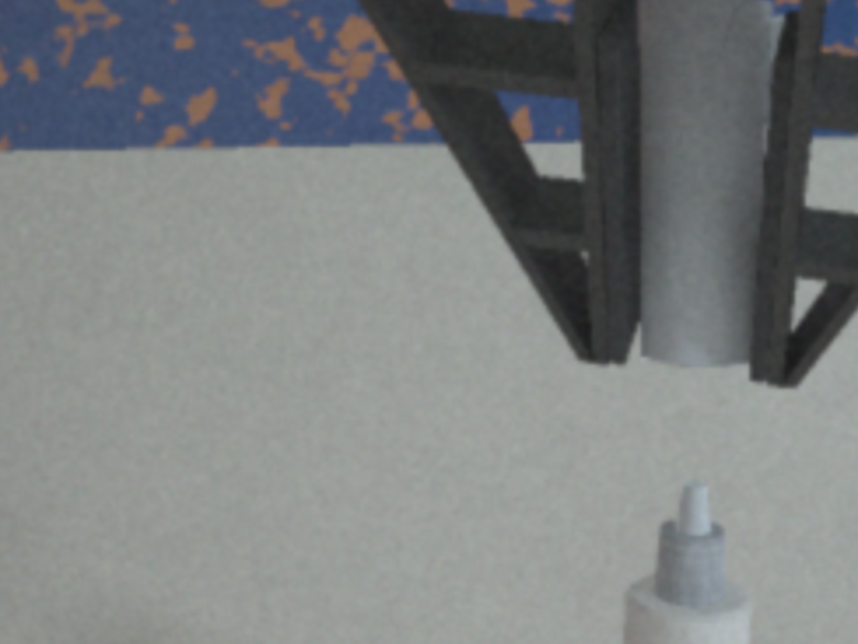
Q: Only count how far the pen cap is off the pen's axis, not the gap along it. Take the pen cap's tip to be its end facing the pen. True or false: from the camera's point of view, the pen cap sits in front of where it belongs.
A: True
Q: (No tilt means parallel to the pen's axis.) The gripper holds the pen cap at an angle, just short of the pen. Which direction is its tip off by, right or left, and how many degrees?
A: Right, 2 degrees
